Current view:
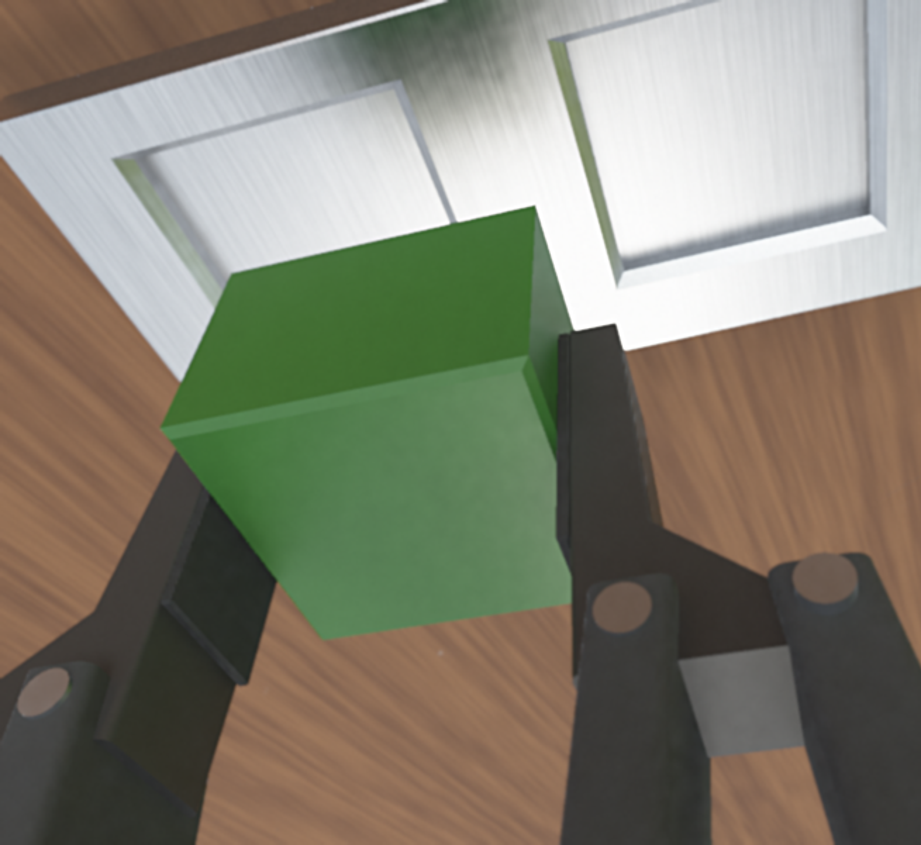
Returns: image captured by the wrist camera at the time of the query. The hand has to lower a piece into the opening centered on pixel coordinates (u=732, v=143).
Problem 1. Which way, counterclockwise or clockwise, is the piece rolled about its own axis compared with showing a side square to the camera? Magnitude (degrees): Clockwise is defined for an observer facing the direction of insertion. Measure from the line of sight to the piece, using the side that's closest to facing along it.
27° counterclockwise
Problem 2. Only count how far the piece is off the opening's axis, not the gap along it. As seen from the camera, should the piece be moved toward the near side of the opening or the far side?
near
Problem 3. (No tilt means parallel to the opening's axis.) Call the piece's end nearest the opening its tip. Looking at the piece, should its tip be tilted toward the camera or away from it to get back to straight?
toward
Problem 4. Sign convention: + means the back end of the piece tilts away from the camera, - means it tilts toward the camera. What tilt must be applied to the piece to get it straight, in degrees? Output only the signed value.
+4
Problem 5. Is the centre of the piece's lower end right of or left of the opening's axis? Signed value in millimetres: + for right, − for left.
-43.9
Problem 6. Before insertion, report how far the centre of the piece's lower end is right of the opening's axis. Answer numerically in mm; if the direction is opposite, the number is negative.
-43.9
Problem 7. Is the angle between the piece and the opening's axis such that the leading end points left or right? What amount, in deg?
2° right
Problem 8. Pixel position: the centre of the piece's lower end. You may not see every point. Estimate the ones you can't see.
[435, 356]
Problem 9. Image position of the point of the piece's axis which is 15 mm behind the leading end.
[422, 438]
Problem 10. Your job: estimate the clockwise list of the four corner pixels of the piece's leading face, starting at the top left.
[243, 273], [530, 208], [600, 428], [361, 472]
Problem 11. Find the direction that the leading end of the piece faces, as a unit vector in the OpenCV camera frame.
[0.00, -0.69, 0.73]
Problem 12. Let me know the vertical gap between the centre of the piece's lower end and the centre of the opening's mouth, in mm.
34.3
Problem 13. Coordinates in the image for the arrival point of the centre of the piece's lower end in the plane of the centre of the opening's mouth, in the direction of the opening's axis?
[446, 205]
